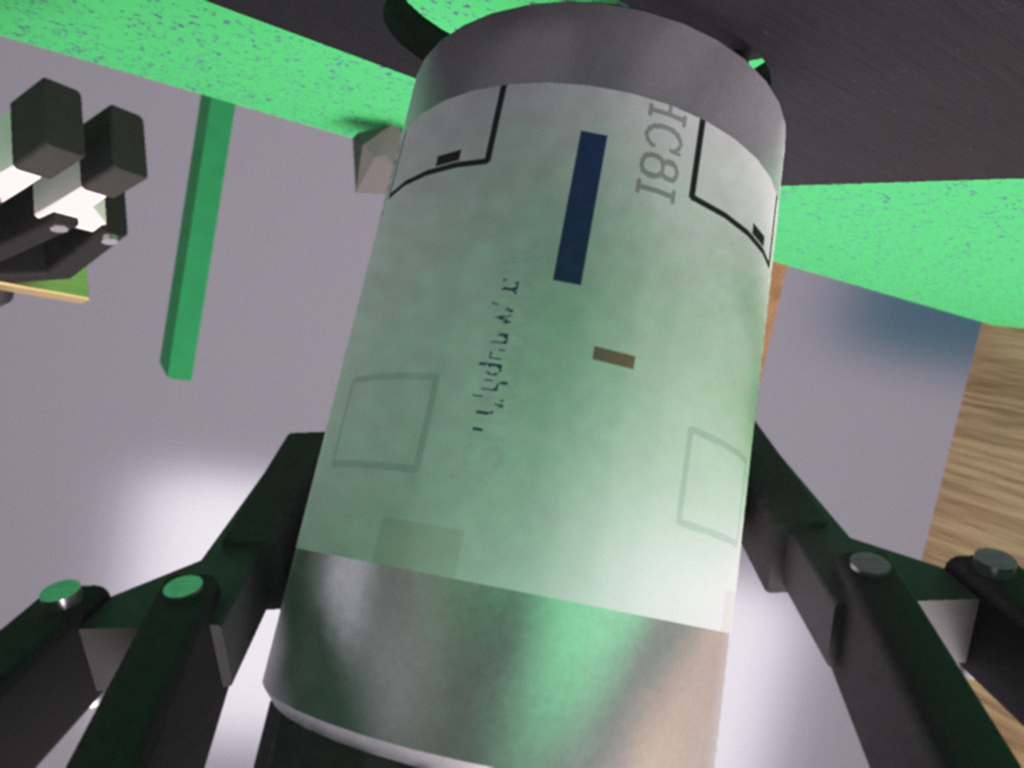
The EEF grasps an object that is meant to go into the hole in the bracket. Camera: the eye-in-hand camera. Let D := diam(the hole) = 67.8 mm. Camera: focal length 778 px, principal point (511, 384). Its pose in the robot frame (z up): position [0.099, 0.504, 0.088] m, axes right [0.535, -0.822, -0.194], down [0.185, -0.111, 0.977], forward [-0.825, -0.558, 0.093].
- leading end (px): (595, 128)
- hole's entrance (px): (573, 62)
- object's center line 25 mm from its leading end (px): (571, 256)
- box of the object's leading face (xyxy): [428, 1, 773, 213]
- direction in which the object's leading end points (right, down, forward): [0.19, -0.95, 0.25]
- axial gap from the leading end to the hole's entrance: 10 mm
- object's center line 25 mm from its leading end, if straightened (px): (566, 268)
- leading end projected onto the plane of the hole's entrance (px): (607, 69)

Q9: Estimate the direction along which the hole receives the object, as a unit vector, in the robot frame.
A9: [0.00, 0.00, -1.00]

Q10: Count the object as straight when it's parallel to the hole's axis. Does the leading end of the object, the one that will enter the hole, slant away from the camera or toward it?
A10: away

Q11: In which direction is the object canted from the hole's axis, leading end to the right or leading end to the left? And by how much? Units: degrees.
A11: 1° left

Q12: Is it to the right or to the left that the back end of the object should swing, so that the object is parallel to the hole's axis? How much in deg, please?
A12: 1° left

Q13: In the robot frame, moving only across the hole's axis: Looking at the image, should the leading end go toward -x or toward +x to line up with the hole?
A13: -x

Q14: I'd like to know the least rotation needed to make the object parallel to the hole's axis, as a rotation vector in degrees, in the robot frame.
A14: [11, -17, 0]
